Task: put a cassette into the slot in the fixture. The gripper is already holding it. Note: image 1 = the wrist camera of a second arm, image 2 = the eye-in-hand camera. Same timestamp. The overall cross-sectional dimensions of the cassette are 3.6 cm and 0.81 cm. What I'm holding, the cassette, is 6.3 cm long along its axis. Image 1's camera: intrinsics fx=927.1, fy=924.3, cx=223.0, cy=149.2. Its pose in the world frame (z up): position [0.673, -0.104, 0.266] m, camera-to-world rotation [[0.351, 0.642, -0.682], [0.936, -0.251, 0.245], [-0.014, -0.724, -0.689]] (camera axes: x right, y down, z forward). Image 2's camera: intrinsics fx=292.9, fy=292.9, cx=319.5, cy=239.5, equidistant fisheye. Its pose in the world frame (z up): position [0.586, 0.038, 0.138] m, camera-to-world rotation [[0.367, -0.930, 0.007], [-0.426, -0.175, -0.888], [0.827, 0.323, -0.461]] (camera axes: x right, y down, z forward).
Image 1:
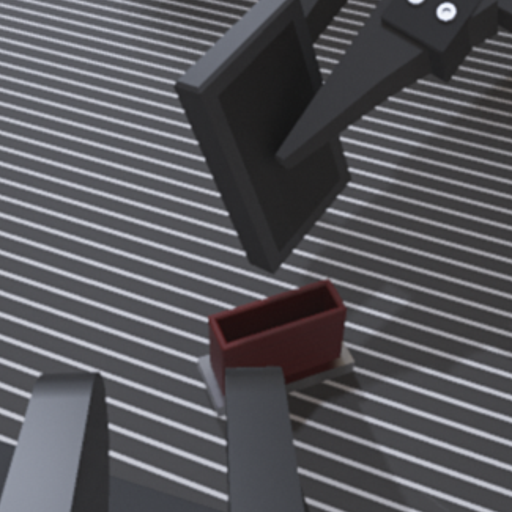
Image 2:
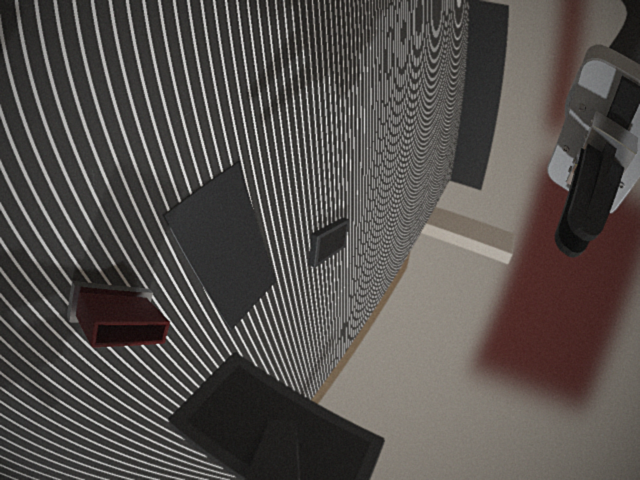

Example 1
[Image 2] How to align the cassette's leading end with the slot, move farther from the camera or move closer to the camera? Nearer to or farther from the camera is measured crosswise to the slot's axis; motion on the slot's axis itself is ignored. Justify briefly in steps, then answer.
Image 2: tip at (202, 387), slot at (133, 334)
Image 1: tip at (302, 222), slot at (277, 312)
Let g be the gap along the axis, d the offset away from image 2's camera, and s the offset to the right in image 2
s ≈ 6.0 mm
In image 2 it looks 28.6 mm out along the axis: 0.68 g + 0.74 d - 0.02 s = 28.6
In image 1 it looks 5.5 mm across the axis (right is positive): -0.95 d - 0.32 s = 5.5
Solving: g = 50.7 mm, d = -7.8 mm
Answer: farther
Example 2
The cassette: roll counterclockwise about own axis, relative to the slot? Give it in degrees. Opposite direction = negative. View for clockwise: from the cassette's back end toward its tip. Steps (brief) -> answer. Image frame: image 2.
Across its tip, its midline runs from (169, 421) to (231, 357)
Matched to the slot, that would run from (171, 406) to (226, 372)
So it's rolled about 30° counterclockwise
Answer: +30
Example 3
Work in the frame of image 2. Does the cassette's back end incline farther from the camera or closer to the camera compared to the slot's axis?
farther
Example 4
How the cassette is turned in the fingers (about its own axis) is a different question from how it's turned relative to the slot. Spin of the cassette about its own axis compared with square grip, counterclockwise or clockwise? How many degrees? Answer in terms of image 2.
counterclockwise, 3°
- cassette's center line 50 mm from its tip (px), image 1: (252, 80)
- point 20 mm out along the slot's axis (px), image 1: (279, 271)
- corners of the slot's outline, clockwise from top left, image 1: (216, 318), (326, 284), (339, 306), (226, 342)
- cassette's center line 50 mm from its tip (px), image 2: (330, 468)
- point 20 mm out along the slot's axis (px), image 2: (154, 359)
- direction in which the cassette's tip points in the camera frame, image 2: [-0.86, -0.46, 0.22]
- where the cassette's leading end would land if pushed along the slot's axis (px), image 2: (134, 315)
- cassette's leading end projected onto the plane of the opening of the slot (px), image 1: (295, 335)
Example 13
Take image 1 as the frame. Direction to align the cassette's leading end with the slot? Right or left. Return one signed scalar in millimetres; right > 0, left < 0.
-5.7
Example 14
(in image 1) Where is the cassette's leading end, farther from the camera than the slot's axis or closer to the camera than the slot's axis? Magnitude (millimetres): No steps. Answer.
closer, 8.1 mm
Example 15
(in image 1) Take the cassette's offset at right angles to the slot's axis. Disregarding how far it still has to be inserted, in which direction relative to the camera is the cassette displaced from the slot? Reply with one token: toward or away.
toward
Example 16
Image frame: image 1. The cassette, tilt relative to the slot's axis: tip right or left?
right
